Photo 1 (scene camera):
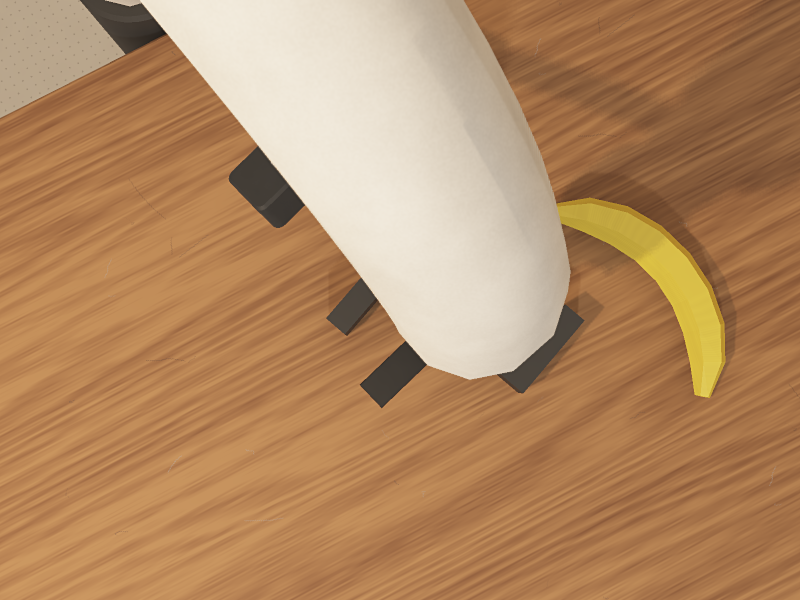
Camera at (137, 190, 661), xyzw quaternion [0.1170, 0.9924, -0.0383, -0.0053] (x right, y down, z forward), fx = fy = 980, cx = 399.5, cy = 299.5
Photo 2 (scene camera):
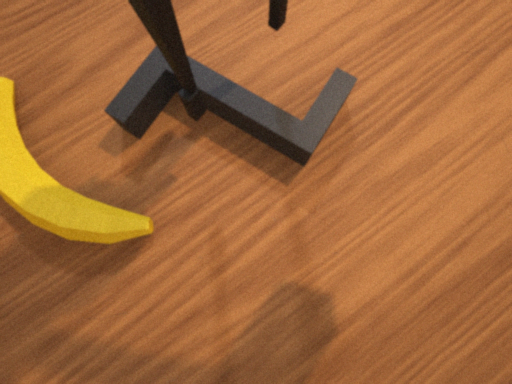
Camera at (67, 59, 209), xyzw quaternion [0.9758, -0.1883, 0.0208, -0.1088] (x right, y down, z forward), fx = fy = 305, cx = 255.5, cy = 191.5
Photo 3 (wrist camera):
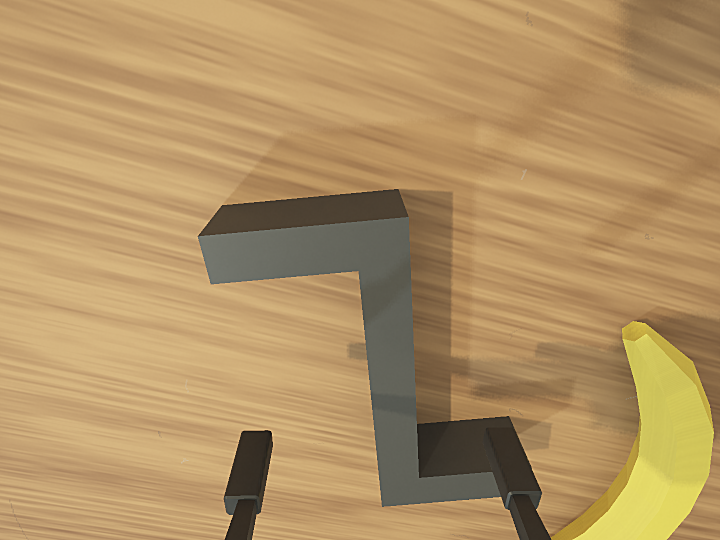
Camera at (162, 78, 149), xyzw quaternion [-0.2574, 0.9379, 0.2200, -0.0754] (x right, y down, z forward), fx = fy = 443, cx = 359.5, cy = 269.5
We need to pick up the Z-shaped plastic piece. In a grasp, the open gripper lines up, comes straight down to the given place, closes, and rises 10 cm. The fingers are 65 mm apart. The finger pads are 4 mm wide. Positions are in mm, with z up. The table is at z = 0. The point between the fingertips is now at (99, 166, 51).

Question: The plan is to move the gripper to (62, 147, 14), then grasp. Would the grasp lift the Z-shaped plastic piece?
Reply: No.

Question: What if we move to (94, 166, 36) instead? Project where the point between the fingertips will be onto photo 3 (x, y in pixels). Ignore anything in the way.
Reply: (386, 405)

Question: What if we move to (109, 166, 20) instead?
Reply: (349, 359)

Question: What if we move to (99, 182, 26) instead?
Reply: (351, 411)

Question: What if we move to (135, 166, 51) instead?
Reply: (272, 392)

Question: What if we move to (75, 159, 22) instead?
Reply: (436, 387)

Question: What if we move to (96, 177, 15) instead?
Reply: (364, 385)

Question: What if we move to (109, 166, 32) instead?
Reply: (350, 381)
